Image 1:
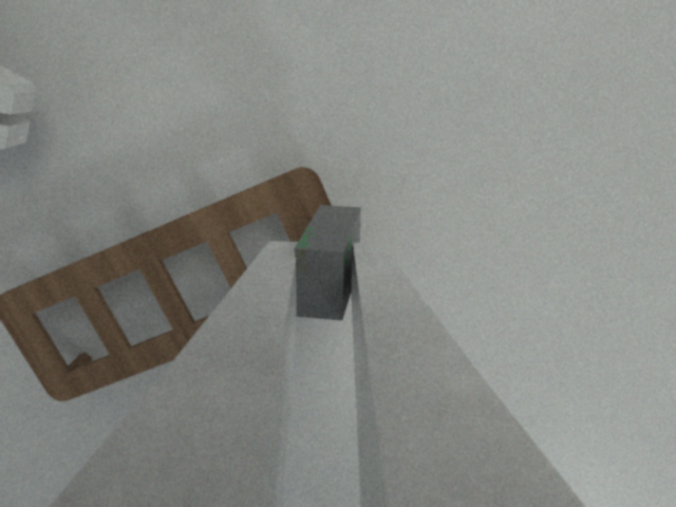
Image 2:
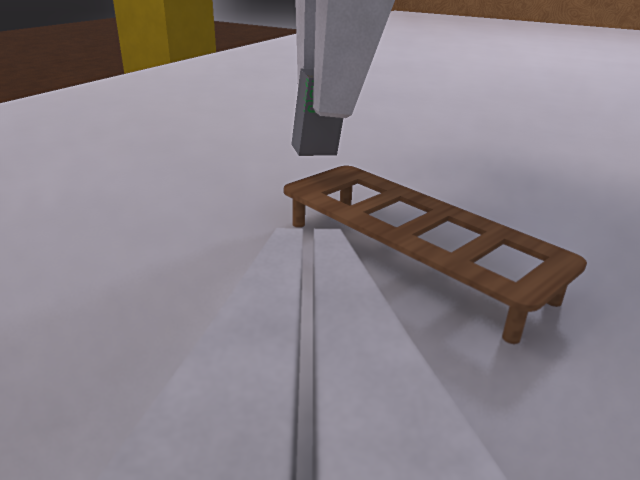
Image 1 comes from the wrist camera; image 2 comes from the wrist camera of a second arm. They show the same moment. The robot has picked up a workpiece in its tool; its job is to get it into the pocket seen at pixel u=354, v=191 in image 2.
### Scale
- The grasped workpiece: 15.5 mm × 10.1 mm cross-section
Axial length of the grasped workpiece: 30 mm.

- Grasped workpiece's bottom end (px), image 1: (340, 235)
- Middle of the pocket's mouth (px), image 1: (267, 256)
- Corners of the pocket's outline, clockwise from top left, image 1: (227, 233), (276, 212), (307, 278), (259, 297)
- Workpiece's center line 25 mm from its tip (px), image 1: (322, 276)
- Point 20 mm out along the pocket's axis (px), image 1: (255, 281)
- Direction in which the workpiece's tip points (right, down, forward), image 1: [0.15, -0.37, 0.92]
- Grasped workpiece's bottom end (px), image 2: (314, 150)
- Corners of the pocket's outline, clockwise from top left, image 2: (320, 192), (358, 178), (387, 190), (349, 205)
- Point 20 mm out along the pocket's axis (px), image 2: (357, 139)
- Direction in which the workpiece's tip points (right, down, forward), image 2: [-0.14, 0.82, 0.55]
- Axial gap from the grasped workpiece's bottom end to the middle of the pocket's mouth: 10 mm
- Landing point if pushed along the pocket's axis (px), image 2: (313, 174)
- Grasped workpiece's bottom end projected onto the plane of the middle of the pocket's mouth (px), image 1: (341, 225)
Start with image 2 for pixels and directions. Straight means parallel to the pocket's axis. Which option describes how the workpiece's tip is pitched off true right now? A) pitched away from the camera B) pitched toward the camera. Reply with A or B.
A
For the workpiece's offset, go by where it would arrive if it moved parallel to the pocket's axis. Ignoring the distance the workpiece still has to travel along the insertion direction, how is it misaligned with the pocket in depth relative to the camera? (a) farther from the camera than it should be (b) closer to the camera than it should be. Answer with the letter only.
a
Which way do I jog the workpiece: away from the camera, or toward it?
toward
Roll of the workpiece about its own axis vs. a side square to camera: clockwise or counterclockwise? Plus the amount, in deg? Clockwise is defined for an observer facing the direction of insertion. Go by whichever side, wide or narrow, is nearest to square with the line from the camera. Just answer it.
Counterclockwise, 21.6 degrees
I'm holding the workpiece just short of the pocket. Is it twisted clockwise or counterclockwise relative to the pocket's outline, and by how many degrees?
Clockwise, 24.3 degrees.
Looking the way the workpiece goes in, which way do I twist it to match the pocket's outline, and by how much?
Counterclockwise, 24.3°
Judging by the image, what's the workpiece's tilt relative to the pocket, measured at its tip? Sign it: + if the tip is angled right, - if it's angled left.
-6.8°
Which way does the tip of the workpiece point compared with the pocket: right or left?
Left
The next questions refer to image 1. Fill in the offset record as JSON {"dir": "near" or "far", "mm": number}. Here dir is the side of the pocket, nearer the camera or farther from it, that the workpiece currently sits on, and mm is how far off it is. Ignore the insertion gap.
{"dir": "near", "mm": 15}
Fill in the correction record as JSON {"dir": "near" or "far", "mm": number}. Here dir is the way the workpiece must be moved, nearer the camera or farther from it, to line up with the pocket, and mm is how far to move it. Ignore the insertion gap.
{"dir": "far", "mm": 15}
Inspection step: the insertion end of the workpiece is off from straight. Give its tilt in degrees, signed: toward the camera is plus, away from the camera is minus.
6.5°
